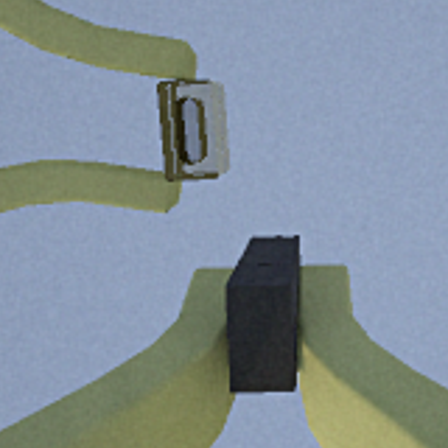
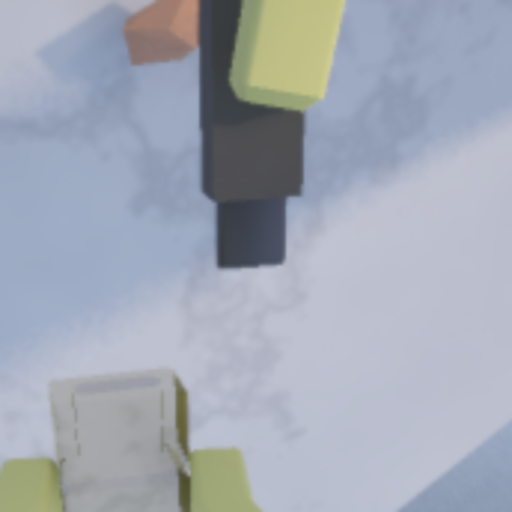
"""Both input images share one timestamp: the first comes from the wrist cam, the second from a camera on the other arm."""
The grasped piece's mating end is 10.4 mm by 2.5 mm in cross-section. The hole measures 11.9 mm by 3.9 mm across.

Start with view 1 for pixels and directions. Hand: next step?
Move the grasped piece 16.3 mm left and 22.4 mm up in the image. Then guide it straight in.
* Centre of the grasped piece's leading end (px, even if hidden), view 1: (279, 264)
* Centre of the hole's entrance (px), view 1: (187, 131)
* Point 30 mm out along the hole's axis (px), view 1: (156, 135)
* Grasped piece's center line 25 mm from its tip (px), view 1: (272, 294)
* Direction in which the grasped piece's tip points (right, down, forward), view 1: [-0.05, -0.19, 0.98]
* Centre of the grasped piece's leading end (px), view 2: (250, 265)
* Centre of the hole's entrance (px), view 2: (116, 385)
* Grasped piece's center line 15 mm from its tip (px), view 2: (251, 159)
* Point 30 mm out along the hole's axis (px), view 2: (102, 149)
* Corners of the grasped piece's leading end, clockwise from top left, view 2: (216, 266), (280, 260), (284, 265), (220, 270)
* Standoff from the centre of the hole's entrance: 10.1 mm
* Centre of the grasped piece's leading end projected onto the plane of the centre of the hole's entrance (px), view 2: (250, 331)
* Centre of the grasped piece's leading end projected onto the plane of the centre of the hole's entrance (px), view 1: (282, 255)

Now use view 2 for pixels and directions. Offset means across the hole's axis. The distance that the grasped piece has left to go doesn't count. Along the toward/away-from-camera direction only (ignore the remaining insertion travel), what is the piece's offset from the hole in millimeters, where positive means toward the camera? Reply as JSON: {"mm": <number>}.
{"mm": -20.1}
